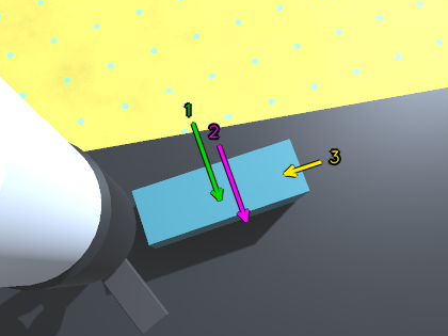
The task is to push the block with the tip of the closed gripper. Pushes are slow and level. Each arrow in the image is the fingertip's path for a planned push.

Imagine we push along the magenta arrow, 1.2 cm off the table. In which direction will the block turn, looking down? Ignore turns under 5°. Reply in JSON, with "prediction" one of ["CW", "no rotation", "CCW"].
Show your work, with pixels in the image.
The push goes from [219, 146] to [246, 220].
In the image, it goes mostly down.
The center of mass is at [219, 196].
The push's line passes right of the center of mass.
Pushing down, right of the center of mass, turns it clockwise.
Answer: {"prediction": "CW"}
